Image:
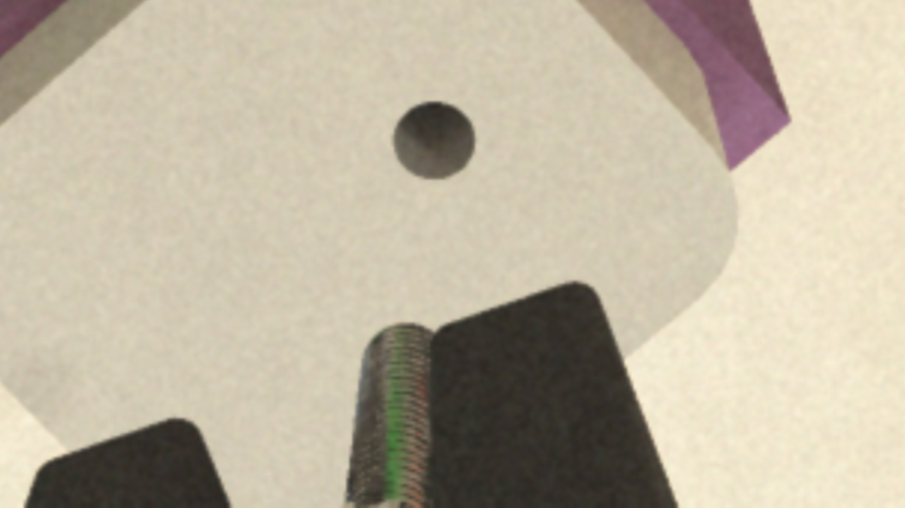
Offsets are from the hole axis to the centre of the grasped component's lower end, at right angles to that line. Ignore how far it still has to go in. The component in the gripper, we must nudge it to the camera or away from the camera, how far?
Away from the camera, 2 mm.

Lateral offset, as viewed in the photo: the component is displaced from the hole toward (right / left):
Left

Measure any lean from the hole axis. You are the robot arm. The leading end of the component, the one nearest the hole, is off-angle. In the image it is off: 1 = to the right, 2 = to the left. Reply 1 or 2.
1

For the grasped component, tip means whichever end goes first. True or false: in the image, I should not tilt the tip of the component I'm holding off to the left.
False

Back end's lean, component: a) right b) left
b
